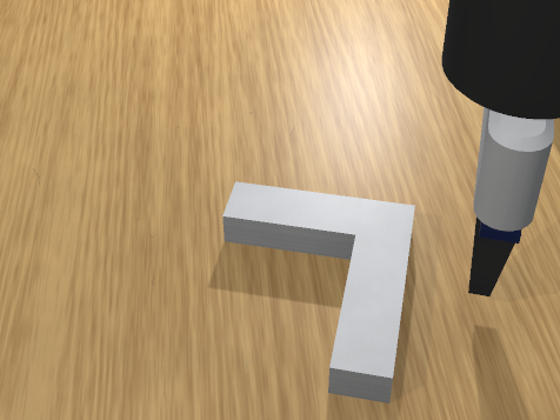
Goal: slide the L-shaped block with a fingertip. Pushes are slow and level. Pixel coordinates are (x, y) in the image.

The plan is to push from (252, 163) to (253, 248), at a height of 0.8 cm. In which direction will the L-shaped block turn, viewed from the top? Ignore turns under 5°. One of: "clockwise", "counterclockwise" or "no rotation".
counterclockwise
